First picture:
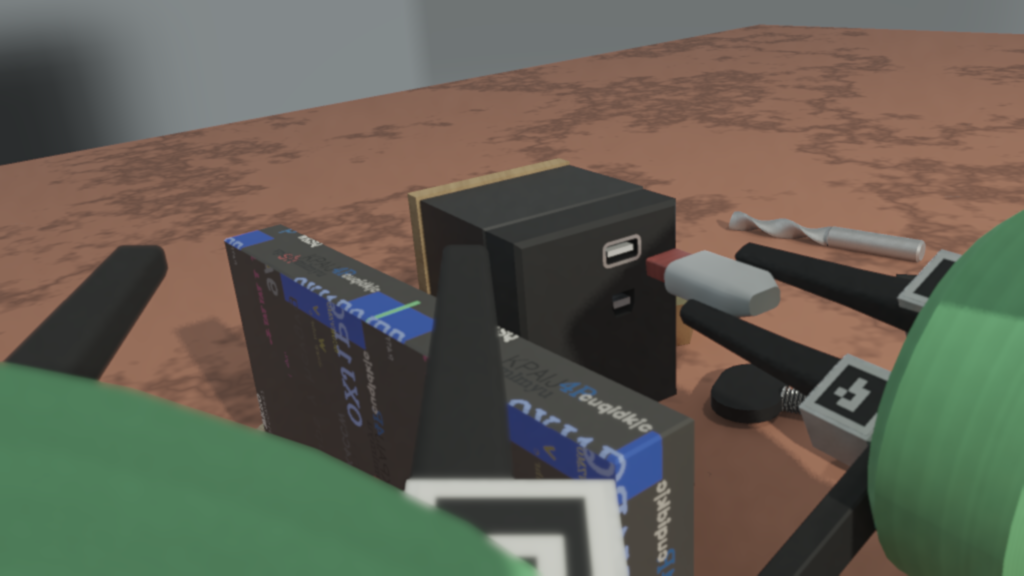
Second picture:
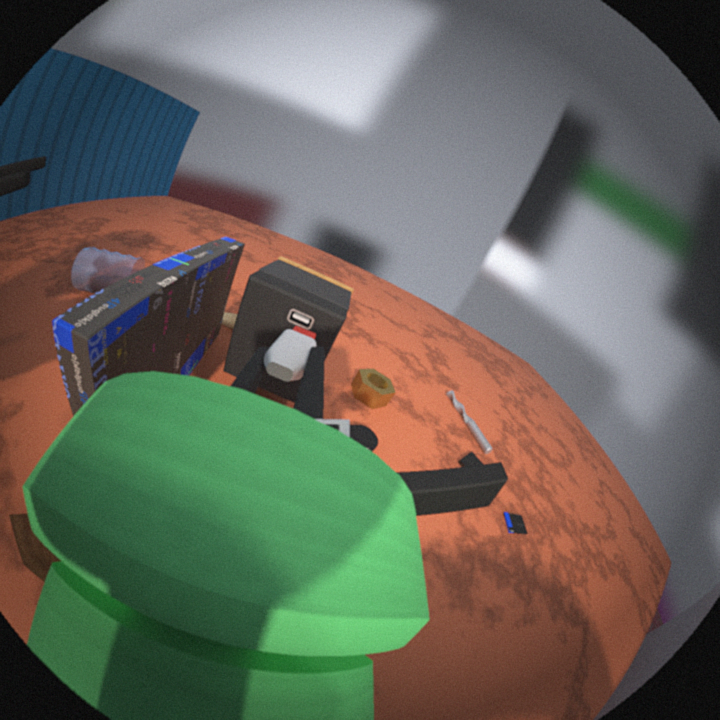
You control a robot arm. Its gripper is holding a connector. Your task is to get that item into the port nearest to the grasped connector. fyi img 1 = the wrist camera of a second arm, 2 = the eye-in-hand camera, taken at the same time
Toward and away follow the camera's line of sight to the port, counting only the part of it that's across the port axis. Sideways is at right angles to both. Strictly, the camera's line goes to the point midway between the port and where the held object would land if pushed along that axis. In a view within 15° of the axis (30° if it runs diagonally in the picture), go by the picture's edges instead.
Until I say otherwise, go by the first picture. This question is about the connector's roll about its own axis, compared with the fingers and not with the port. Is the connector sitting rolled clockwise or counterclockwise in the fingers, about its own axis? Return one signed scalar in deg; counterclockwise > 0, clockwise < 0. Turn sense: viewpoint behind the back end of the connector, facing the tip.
-23
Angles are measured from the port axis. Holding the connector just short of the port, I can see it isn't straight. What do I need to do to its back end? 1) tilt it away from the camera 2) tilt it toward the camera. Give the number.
1
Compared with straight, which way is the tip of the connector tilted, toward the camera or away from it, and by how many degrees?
Away from the camera, 4°
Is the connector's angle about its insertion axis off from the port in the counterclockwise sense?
Yes.
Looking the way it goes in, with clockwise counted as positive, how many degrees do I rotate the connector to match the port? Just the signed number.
+3
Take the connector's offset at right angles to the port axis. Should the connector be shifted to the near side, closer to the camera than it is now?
Yes
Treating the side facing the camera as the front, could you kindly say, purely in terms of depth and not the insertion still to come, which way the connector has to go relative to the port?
Toward the front
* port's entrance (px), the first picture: [622, 251]
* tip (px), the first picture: [662, 261]
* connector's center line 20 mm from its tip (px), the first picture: [708, 279]
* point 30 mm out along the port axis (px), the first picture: [691, 279]
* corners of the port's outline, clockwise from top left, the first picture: [605, 246], [637, 236], [638, 255], [606, 265]
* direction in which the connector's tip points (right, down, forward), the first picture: [-0.48, -0.26, 0.84]
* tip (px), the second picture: [304, 334]
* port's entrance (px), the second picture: [300, 319]
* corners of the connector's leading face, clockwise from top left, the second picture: [295, 325], [316, 333], [313, 342], [292, 334]
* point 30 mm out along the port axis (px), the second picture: [286, 342]
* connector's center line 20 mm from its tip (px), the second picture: [294, 349]
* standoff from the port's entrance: 11.7 mm
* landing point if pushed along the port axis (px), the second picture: [308, 325]
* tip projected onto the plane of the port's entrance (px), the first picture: [636, 251]
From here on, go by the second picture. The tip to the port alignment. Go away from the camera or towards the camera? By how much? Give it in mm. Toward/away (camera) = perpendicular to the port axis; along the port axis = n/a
1.0 mm towards
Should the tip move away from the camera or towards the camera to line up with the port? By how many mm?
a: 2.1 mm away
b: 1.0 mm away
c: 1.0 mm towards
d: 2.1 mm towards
c
